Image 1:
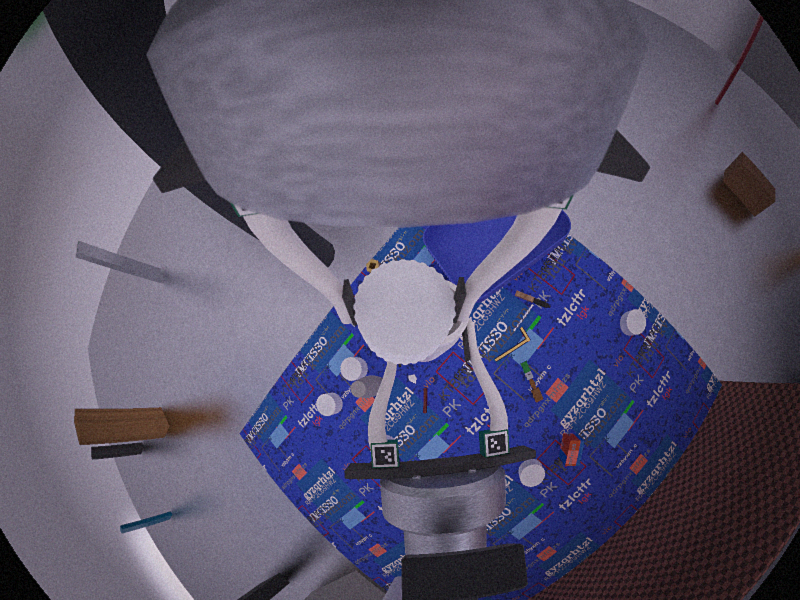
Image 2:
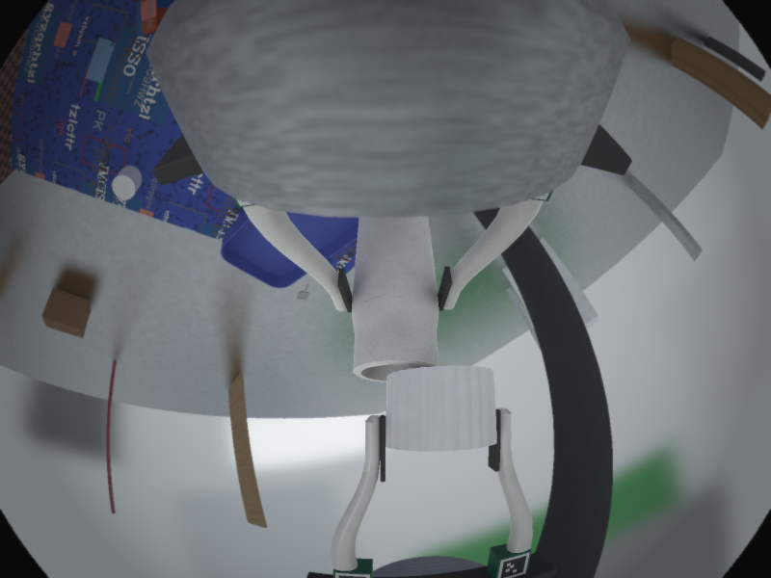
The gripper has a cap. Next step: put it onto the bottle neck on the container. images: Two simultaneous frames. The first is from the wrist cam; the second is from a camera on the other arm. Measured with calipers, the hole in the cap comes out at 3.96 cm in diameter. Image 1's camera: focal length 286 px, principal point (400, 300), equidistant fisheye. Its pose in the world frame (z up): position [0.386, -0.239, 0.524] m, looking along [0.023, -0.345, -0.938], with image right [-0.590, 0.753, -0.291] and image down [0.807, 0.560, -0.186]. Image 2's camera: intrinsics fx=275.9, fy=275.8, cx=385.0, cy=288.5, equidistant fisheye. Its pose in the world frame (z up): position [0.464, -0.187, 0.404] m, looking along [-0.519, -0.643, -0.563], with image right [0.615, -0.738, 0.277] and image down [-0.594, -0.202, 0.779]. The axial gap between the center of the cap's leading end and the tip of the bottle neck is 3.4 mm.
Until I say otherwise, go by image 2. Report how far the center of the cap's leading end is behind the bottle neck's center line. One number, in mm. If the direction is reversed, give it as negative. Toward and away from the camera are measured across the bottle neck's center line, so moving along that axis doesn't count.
-5
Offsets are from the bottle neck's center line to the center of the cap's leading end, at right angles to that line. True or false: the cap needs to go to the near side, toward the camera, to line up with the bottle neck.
False
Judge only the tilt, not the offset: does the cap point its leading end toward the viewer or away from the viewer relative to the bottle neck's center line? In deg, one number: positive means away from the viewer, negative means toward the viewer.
-3
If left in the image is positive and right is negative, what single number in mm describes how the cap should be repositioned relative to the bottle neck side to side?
+19 mm
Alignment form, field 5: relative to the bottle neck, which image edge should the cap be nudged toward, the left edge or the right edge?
Left edge
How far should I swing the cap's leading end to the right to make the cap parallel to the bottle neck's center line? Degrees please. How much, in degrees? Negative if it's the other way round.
-2
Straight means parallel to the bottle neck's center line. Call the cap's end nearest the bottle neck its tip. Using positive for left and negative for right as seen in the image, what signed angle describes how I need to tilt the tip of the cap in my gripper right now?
2°
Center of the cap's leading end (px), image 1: (403, 322)
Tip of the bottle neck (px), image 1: (436, 310)
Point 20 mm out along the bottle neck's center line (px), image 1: (440, 300)
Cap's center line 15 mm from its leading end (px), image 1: (404, 314)
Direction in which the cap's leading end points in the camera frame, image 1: [-0.01, 0.34, 0.94]
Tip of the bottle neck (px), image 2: (396, 373)
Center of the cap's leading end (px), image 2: (440, 376)
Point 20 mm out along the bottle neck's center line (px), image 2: (396, 417)
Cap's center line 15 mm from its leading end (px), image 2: (440, 411)
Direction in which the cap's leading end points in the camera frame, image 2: [0.03, -0.88, 0.47]
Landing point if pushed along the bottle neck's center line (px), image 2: (439, 369)
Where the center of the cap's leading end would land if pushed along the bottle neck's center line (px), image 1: (403, 324)
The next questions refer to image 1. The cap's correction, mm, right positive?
18 mm
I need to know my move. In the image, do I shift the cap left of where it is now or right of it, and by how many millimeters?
Right of it, 18 mm
